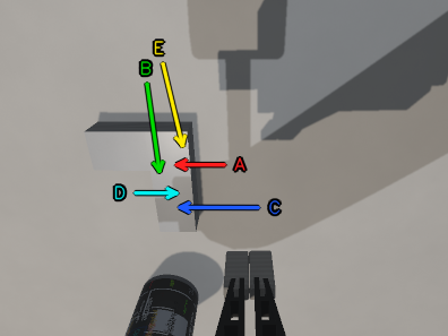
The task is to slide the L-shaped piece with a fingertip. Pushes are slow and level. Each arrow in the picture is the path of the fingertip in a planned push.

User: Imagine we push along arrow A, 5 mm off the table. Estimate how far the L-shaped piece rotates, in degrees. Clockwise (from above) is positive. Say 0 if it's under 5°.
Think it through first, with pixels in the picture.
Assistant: The push goes from (224, 164) to (176, 164).
In the picture, it goes mostly left.
The center of mass is at (159, 168).
The push's line passes through the center of mass.
Pushing left, through the center of mass, slides it with almost no turn.
Answer: 0
